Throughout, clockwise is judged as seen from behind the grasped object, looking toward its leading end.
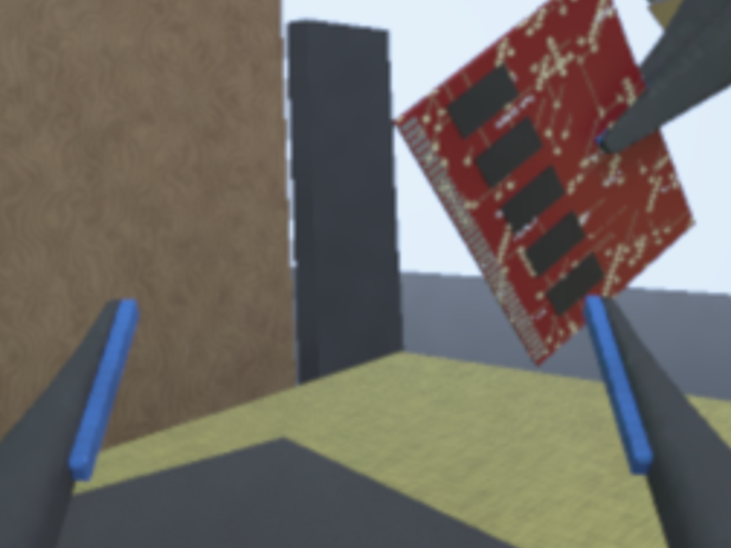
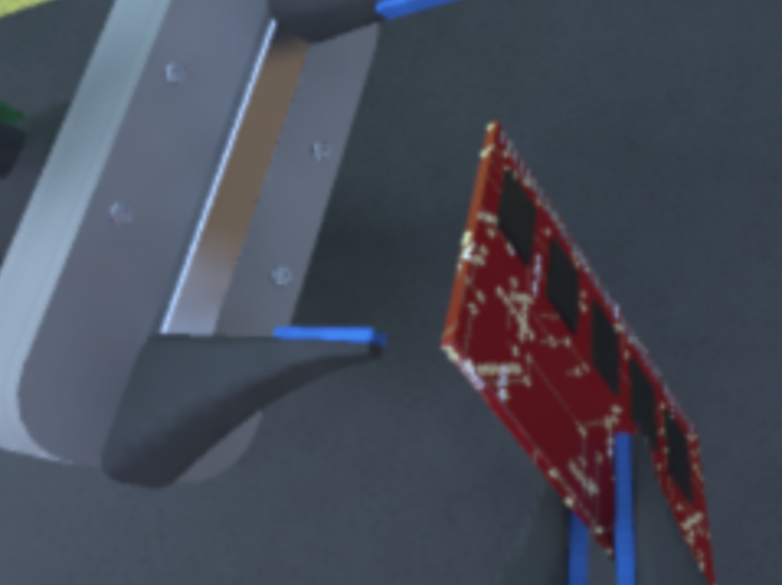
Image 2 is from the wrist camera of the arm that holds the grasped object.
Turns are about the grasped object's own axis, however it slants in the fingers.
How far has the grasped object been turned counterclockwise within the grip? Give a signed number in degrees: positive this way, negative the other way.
27
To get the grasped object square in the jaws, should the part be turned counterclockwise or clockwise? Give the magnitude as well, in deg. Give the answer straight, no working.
clockwise, 27°
